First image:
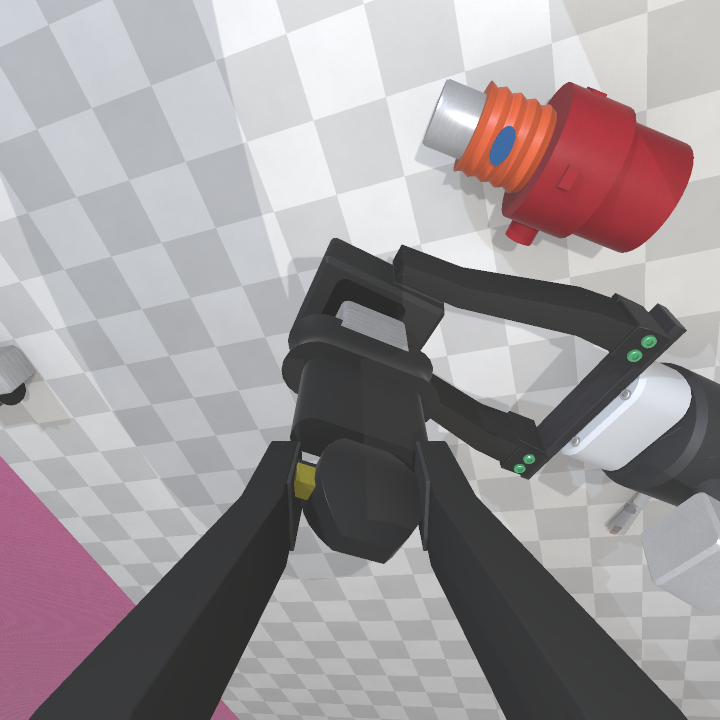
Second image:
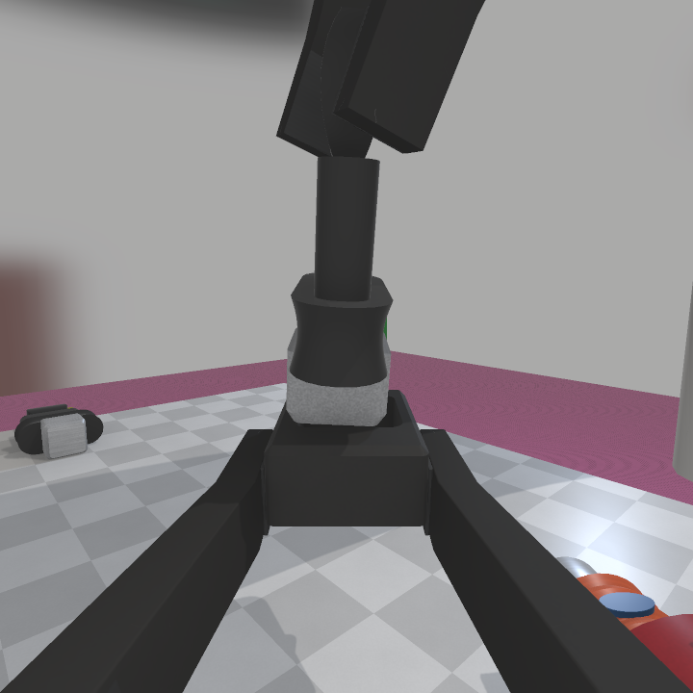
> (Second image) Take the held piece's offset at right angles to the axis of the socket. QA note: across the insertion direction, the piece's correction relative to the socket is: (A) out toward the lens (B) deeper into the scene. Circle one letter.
B

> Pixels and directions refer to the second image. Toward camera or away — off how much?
3.1 mm toward the camera.

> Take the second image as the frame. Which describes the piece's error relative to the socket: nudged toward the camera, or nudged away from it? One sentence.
It's nudged toward the camera.

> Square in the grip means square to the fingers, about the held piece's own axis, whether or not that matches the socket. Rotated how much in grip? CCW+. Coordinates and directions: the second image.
-24°

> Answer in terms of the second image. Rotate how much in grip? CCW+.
+24°

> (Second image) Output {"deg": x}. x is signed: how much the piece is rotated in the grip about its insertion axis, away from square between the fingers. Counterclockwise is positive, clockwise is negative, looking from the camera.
{"deg": -24}

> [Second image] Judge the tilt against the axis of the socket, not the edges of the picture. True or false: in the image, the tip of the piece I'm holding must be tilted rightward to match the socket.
True

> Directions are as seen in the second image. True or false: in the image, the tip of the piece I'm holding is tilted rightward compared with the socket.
False

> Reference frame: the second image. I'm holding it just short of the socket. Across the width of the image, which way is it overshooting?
To the left.

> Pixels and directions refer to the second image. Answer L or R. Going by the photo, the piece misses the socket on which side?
L

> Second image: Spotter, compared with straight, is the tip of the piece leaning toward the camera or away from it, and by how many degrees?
Away from the camera, 6°

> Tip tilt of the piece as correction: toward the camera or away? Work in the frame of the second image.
As correction, the tip should be tilted 6° toward the camera.

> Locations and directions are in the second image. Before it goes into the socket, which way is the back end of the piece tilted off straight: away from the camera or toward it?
The back end is tilted 6° toward the camera.
